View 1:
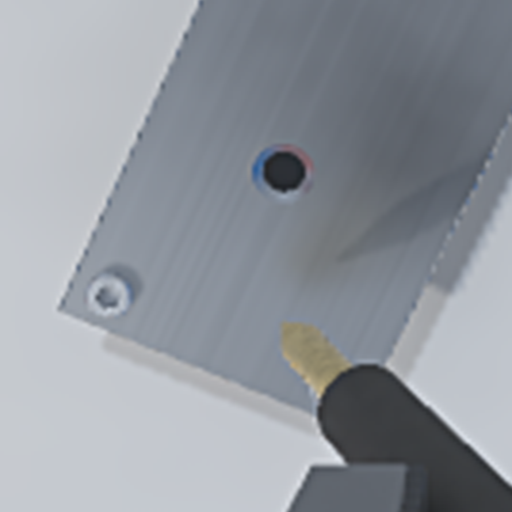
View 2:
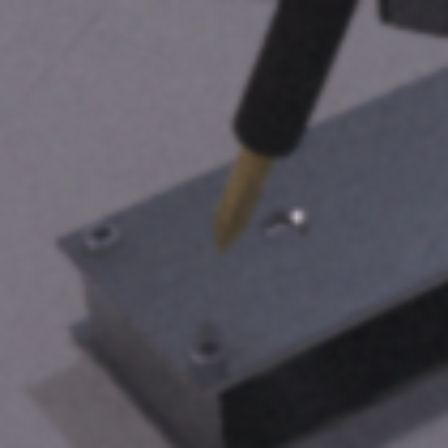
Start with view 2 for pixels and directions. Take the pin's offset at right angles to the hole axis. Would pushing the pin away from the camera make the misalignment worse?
No
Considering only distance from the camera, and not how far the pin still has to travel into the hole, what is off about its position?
It is too close to the camera
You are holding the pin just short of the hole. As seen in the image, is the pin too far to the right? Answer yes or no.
No
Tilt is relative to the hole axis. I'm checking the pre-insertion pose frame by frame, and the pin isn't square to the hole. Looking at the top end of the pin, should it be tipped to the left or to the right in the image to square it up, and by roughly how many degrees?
To the left, about 17°
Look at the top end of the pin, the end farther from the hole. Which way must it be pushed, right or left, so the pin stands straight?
Left
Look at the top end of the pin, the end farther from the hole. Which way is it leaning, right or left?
Right
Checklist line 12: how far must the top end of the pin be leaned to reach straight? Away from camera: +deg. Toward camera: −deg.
12°
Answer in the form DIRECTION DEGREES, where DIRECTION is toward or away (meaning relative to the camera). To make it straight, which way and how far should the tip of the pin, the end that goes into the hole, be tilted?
toward 12
